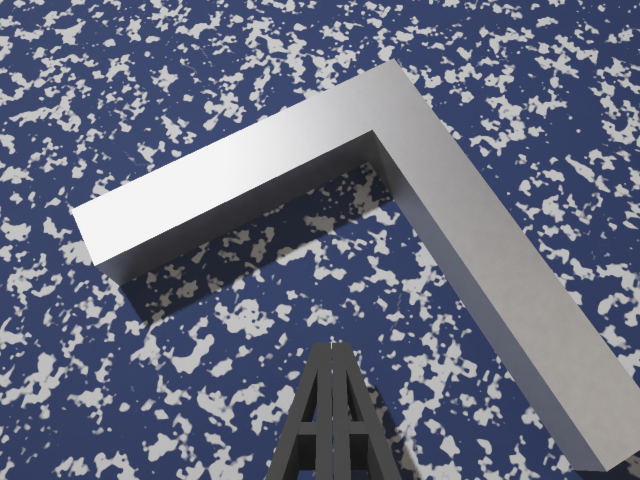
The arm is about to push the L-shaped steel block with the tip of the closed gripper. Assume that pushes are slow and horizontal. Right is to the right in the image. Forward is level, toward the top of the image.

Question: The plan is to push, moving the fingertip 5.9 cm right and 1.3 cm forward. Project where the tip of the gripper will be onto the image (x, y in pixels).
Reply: (578, 297)

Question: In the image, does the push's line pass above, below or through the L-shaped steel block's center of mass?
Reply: Below it

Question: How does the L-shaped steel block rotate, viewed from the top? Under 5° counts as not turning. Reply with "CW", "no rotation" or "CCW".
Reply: CCW
